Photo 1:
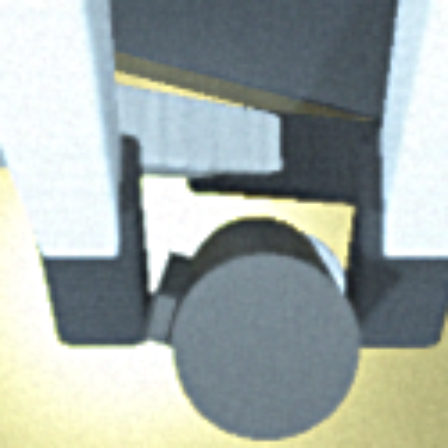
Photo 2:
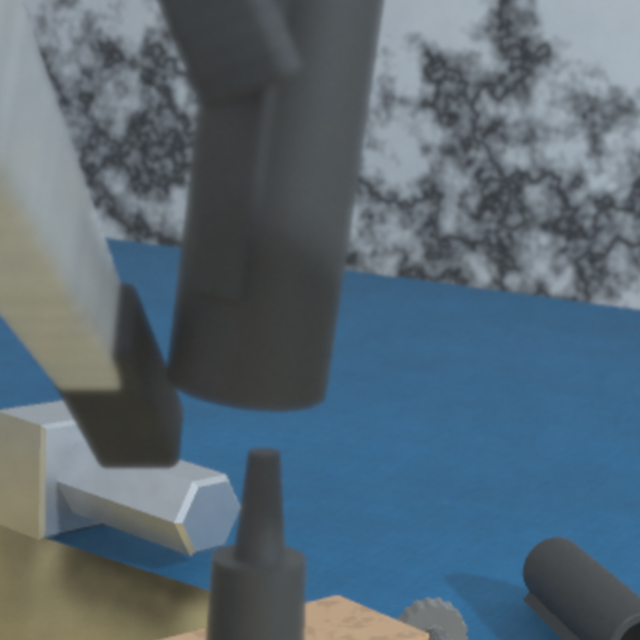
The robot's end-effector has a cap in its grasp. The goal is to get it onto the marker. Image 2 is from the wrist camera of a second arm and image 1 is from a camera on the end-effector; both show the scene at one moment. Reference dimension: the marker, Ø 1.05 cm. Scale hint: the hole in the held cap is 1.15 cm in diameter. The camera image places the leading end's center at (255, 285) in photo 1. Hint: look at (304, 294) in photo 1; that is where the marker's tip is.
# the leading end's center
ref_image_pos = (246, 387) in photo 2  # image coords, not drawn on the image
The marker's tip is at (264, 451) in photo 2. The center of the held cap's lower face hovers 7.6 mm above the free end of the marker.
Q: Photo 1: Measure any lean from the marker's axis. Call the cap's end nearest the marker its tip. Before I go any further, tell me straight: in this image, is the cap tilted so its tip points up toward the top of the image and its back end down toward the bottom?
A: Yes
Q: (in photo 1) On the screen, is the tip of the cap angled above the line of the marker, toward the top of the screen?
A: Yes
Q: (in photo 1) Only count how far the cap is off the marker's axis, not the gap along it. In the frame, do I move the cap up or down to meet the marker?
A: down
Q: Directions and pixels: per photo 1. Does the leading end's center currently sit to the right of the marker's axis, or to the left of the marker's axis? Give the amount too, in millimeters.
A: Left, 6 mm
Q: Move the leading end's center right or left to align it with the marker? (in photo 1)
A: Right
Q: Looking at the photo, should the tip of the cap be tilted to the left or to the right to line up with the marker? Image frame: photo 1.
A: To the left.
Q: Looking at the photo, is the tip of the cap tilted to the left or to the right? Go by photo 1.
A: To the right.
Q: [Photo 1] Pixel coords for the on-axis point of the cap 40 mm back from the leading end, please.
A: (263, 333)
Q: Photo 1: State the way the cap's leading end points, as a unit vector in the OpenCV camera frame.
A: [0.00, -0.10, 0.99]
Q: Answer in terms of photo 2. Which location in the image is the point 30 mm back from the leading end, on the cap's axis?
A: (288, 68)
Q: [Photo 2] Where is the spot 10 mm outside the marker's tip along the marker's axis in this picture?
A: (269, 352)
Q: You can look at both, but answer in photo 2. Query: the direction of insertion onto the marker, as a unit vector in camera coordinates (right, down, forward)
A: [-0.08, 0.97, 0.22]
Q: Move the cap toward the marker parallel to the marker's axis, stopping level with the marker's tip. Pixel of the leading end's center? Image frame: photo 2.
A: (242, 465)
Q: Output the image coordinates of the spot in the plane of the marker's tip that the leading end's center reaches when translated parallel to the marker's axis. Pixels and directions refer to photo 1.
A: (251, 284)
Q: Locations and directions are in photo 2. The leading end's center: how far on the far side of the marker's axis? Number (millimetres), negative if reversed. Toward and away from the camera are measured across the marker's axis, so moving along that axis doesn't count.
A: -6
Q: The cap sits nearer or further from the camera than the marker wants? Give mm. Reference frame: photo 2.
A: Nearer, 6 mm.
